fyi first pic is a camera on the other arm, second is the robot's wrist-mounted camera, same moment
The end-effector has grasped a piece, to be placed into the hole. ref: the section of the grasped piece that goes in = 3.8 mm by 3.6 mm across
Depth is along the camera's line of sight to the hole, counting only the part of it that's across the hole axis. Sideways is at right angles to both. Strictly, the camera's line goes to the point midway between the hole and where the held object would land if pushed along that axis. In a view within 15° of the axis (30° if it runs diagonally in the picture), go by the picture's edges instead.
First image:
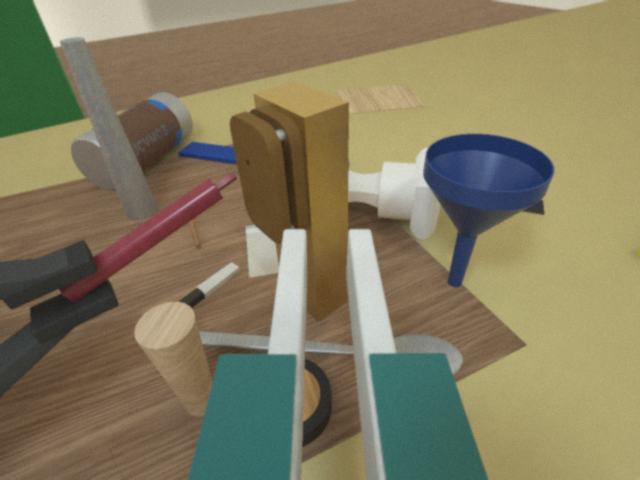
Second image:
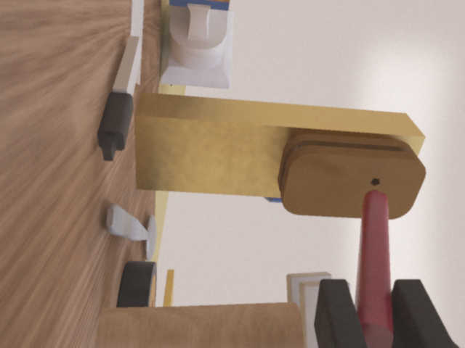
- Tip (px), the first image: [234, 175]
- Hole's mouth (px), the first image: [248, 163]
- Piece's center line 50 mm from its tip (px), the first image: [137, 242]
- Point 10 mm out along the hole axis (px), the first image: [228, 171]
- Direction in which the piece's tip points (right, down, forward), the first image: [0.80, -0.59, 0.11]
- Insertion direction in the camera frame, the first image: [0.78, -0.42, 0.46]
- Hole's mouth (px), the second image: [375, 182]
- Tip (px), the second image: [374, 193]
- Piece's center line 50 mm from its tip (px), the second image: [373, 261]
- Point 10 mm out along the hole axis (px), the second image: [383, 196]
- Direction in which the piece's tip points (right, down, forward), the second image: [0.30, -0.38, 0.88]
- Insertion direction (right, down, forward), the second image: [-0.04, -0.57, 0.82]
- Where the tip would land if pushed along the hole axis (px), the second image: [369, 182]
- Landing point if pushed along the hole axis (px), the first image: [249, 169]
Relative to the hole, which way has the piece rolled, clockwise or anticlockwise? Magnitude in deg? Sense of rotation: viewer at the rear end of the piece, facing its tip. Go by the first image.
Can't tell exactly from this view: somewhere between 15.0 degrees clockwise and 19.0 degrees anticlockwise. I'd look again from closer, or from another side.
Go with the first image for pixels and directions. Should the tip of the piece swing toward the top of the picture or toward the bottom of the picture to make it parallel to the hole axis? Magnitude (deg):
Down, 13.0 degrees
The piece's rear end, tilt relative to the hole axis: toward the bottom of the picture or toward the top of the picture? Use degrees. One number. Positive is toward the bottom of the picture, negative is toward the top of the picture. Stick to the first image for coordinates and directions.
13.0
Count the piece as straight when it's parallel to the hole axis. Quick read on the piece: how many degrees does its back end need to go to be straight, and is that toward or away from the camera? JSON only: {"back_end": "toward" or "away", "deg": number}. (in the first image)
{"back_end": "toward", "deg": 18.3}
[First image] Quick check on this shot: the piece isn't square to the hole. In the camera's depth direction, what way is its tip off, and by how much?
Toward the camera, 18.3°
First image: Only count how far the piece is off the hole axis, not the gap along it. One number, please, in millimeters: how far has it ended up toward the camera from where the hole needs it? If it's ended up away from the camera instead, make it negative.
-0.9 mm
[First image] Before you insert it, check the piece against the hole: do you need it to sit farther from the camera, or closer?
Closer
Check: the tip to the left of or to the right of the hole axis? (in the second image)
Left
